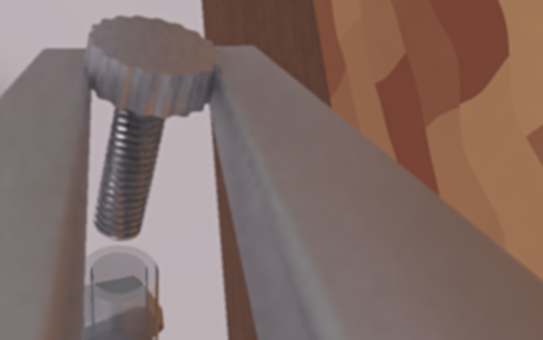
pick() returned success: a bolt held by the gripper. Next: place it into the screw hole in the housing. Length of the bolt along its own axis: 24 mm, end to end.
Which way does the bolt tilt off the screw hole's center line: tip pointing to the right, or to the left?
Left
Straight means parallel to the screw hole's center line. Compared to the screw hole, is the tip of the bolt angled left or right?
Left.
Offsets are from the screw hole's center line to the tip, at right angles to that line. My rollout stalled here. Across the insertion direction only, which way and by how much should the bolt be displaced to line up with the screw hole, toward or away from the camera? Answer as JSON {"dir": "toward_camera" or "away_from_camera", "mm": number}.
{"dir": "toward_camera", "mm": 2.2}
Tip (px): [117, 225]
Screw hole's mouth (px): [119, 272]
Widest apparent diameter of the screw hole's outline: 57 px
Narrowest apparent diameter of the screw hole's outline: 41 px
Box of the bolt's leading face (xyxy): [93, 209, 140, 242]
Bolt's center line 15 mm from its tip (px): [139, 115]
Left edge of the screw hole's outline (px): [90, 272]
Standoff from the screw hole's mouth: 4.9 mm
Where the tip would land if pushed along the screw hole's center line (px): [117, 259]
